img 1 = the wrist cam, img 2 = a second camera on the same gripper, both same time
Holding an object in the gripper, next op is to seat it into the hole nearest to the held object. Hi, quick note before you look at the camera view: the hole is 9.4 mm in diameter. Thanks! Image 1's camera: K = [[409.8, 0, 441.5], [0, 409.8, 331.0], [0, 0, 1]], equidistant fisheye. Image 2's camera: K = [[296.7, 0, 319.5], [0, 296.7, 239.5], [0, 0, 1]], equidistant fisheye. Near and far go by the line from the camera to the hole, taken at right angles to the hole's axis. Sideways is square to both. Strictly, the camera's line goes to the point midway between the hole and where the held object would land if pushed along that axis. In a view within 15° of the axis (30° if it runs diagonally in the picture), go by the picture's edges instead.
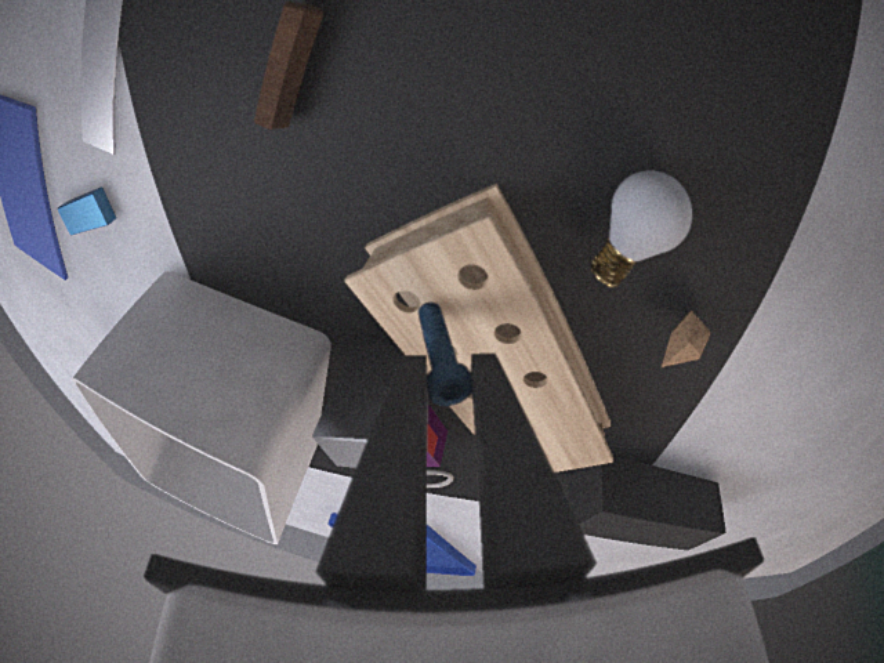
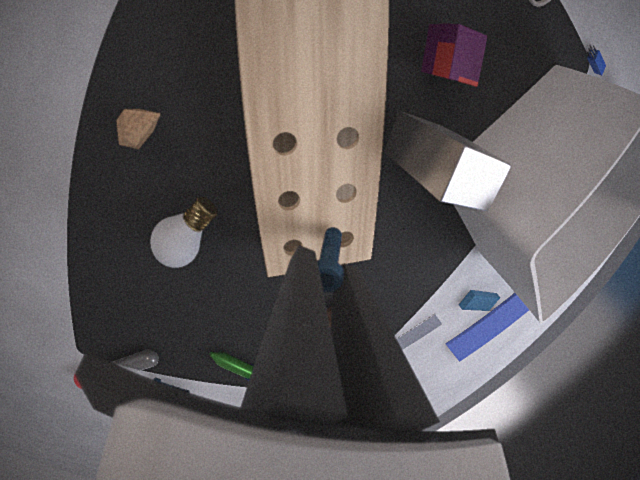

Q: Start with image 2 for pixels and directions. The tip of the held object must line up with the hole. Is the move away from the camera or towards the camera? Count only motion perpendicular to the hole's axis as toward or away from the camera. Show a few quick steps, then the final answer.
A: Image 2: tip at (333, 234), hole at (344, 239)
Image 1: tip at (429, 311), hole at (406, 301)
Let g be the gap along the axis, d the offset away from image 2's camera, and s the offset to the right in image 2
s ≈ -3.6 mm
In image 2 it looks -4.5 mm out along the axis: 0.65 g + 0.76 d + 0.01 s = -4.5
In image 1 it looks 0.0 mm out along the axis: 0.67 g - 0.21 d + 0.71 s = 0.0
Solving: g = 1.6 mm, d = -7.2 mm
Answer: away

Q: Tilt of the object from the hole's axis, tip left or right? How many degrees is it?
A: 15 degrees right

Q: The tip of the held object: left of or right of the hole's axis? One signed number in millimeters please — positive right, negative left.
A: -3.6

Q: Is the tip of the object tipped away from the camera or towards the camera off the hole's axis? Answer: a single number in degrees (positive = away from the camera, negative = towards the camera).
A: 16
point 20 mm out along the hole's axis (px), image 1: (389, 344)
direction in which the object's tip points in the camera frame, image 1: [-0.19, -0.64, 0.75]
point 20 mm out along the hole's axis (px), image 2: (358, 266)
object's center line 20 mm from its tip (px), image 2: (329, 257)
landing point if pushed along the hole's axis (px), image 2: (332, 232)
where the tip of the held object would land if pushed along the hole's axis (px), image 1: (430, 308)

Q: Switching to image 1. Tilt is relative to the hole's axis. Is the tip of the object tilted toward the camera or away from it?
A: away
